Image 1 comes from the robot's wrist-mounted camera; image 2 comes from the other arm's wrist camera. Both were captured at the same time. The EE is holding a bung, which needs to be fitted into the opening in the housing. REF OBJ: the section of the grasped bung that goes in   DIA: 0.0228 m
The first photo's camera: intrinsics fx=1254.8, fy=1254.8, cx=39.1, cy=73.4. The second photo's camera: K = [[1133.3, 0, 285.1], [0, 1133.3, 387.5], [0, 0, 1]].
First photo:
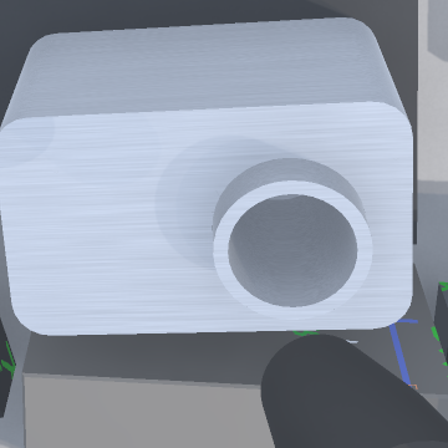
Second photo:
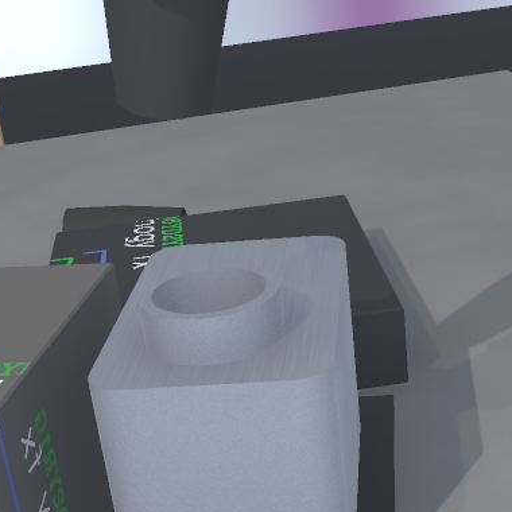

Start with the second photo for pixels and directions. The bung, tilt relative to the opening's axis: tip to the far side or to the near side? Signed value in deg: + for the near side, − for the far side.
-14
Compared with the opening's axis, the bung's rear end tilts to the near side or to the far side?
near side
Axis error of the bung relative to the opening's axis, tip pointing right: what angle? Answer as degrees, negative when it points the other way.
-9
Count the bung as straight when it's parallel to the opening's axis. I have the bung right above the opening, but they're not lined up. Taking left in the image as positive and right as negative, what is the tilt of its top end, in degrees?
-9°
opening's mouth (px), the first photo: [292, 251]
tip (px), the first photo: [316, 388]
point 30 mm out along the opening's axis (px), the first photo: [304, 340]
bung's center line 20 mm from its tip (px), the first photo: [356, 444]
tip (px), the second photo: [164, 98]
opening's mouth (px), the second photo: [208, 290]
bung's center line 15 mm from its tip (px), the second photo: [165, 18]
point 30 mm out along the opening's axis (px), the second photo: [187, 143]
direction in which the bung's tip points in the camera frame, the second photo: [-0.08, 0.77, 0.63]
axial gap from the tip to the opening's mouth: 39.1 mm
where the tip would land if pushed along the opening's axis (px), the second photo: [193, 293]
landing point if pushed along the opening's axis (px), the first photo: [298, 265]
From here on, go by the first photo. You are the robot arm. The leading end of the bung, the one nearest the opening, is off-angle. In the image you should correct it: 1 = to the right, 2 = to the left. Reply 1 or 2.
1
